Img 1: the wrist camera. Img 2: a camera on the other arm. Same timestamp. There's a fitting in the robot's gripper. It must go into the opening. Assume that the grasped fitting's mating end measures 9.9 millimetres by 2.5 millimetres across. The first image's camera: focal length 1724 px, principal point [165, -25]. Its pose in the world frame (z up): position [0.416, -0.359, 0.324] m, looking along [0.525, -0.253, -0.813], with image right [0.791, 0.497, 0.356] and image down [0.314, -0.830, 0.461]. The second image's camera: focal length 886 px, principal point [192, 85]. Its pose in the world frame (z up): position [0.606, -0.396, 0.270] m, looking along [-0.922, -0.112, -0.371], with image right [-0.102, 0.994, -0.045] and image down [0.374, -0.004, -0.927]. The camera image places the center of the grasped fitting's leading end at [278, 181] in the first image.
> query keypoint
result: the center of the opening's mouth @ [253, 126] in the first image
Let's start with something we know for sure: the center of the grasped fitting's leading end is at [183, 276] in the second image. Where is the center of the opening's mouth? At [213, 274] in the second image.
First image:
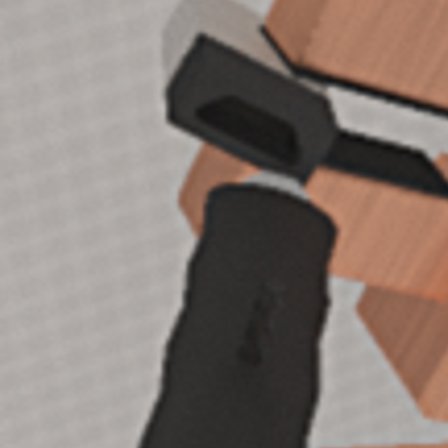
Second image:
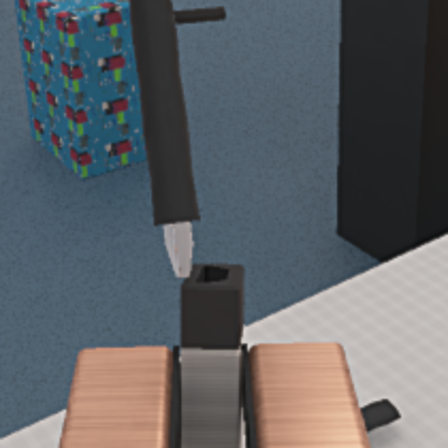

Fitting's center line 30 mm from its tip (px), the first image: [243, 366]
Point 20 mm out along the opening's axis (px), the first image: [272, 224]
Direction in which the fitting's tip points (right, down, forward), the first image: [0.15, -0.36, 0.92]
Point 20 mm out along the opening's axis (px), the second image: [213, 118]
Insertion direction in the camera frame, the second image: [0.00, 1.00, -0.01]
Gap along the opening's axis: 0.6 mm
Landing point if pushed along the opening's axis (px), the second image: [183, 281]
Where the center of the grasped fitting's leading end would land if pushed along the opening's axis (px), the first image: [277, 178]
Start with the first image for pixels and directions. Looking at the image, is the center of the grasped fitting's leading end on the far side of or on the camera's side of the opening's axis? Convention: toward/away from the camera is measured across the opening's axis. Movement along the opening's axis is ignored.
Far side
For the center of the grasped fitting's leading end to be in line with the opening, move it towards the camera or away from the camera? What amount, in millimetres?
Towards, 5.5 mm
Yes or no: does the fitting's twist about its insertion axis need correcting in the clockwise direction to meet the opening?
Yes
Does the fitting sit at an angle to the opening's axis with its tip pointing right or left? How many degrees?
Right, 11°
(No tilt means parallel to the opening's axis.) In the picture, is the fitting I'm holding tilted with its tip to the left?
No
